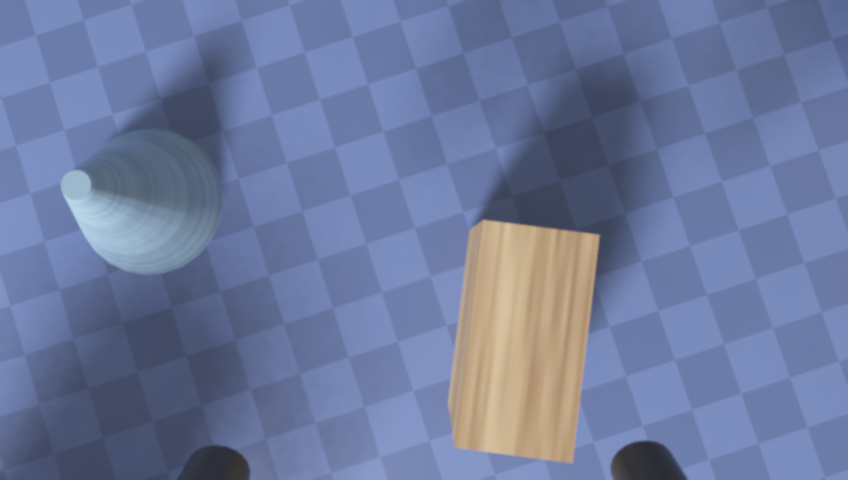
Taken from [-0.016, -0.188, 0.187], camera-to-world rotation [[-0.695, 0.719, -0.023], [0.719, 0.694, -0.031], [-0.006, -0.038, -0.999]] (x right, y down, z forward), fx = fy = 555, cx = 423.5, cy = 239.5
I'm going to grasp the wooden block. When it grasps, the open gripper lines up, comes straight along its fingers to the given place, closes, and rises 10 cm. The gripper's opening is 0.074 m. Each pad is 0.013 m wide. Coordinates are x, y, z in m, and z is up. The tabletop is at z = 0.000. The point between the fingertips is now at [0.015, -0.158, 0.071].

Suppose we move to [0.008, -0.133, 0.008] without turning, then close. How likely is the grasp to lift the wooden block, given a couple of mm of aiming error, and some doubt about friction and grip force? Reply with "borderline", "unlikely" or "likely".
unlikely

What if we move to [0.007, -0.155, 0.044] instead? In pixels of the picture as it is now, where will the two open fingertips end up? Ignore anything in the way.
[311, 416] and [601, 413]
